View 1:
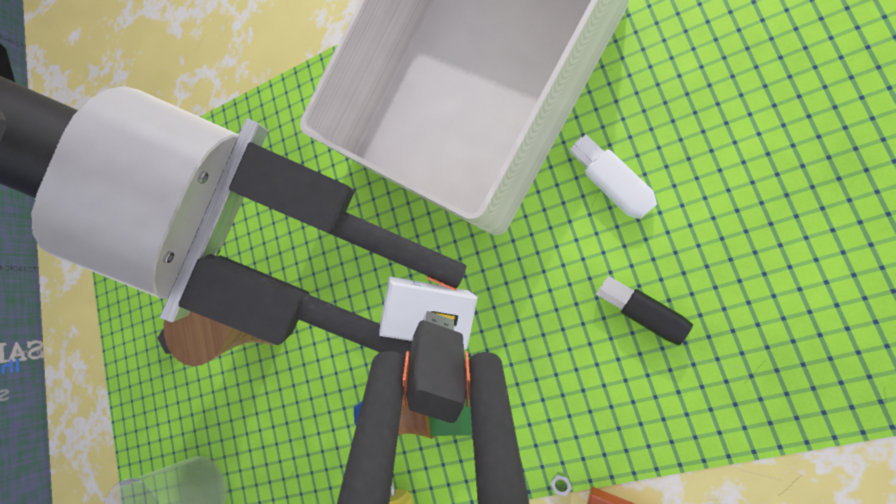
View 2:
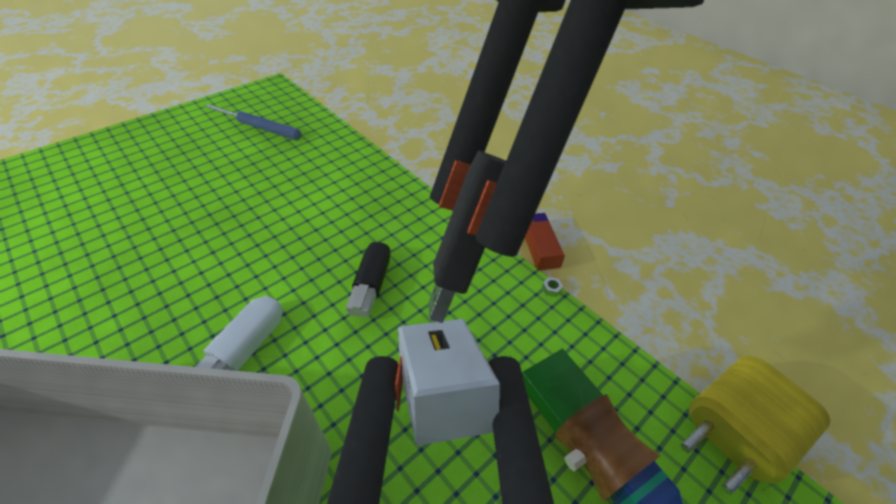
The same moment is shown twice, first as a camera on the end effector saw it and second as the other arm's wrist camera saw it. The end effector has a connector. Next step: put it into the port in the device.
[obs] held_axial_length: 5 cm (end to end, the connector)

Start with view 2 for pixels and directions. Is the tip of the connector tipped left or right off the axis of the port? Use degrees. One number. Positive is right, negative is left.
-20.8
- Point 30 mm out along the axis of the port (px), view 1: (455, 336)
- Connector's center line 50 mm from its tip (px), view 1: (436, 406)
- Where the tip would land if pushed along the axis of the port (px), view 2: (436, 347)
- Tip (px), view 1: (438, 319)
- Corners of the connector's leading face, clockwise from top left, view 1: (426, 310), (454, 319), (449, 328), (422, 318)

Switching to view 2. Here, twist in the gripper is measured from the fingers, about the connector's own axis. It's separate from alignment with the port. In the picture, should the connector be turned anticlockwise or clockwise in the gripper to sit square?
anticlockwise

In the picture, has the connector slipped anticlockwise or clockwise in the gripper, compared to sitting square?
clockwise
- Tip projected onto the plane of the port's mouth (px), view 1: (434, 313)

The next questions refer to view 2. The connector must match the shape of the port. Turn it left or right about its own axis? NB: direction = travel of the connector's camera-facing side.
Right

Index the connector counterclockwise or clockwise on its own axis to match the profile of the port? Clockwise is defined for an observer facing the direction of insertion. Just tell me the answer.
Counterclockwise

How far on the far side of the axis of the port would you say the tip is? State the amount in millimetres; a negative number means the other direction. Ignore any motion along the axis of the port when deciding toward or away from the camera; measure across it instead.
-4.8

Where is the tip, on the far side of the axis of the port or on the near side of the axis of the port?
Near side
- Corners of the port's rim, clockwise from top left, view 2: (427, 331), (442, 329), (450, 348), (434, 350)
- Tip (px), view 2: (435, 312)
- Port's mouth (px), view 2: (438, 339)
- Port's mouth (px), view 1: (443, 318)
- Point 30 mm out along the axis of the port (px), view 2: (436, 253)

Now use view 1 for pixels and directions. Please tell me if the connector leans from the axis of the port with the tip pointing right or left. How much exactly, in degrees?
Right, 8.3 degrees

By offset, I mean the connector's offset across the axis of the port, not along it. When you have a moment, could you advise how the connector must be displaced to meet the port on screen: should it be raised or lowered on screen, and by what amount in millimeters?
Lowered, 2.6 mm

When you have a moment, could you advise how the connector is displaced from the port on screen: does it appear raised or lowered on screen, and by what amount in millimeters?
Raised, 2.6 mm
